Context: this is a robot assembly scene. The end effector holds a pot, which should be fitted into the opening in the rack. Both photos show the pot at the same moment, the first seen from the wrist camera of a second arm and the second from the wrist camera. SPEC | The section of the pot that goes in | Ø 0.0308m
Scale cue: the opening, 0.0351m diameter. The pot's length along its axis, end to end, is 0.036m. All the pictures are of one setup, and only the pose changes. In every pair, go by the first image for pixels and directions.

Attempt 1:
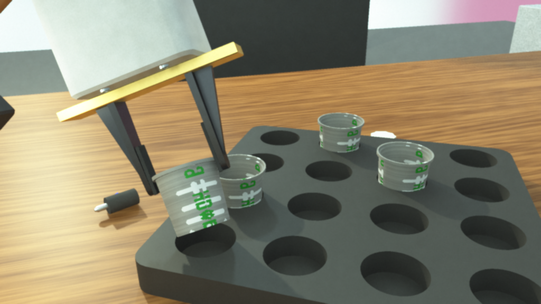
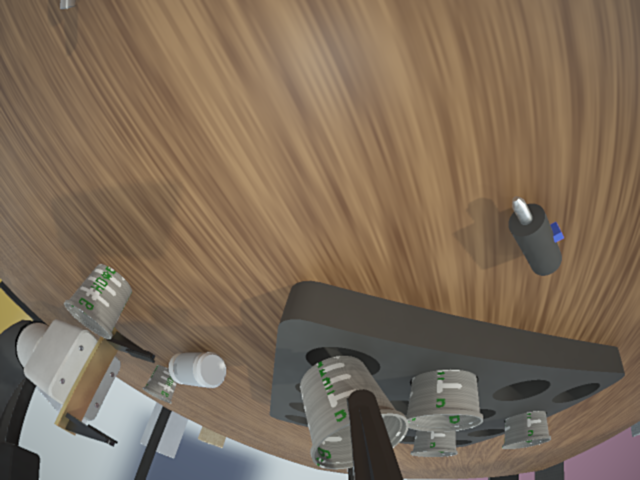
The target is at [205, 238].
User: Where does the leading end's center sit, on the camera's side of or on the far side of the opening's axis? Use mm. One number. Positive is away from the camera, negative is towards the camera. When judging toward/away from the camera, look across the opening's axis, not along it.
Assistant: -2.3
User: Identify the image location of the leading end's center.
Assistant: [204, 227]

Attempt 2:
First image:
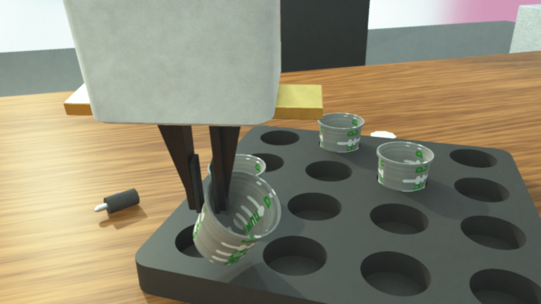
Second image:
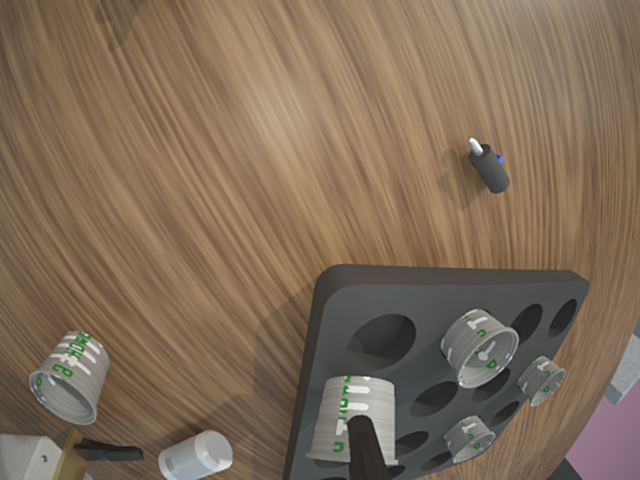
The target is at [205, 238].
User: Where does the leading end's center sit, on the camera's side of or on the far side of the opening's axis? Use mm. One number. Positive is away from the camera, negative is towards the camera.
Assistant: -16.9
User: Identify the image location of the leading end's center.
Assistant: [221, 237]

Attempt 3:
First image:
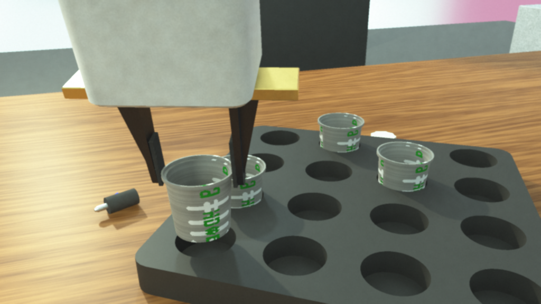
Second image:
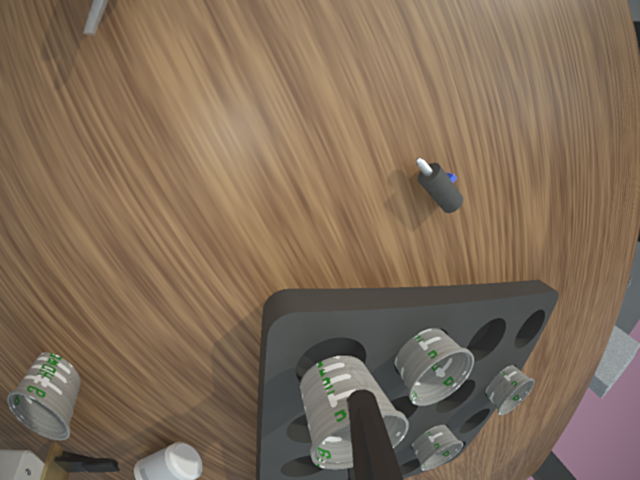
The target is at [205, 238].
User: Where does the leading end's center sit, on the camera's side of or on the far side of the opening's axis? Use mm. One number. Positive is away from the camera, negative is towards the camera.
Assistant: -1.9
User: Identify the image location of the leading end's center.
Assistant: [203, 226]

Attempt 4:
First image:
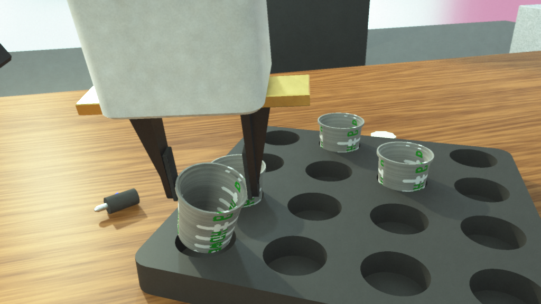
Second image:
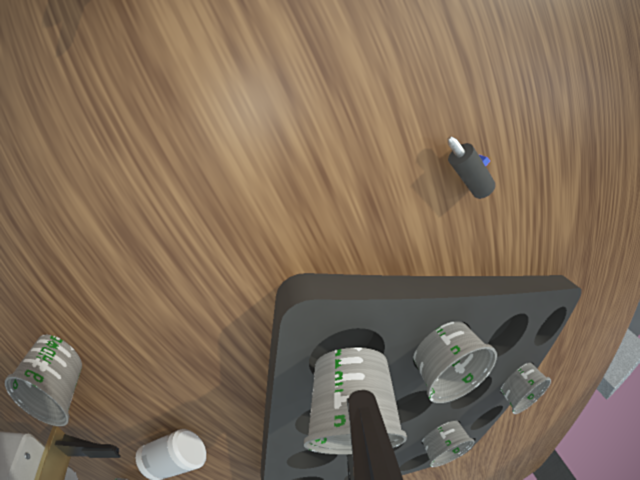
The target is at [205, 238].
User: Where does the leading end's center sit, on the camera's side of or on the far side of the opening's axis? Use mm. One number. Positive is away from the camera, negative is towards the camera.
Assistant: 0.1
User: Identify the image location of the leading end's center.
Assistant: [205, 231]
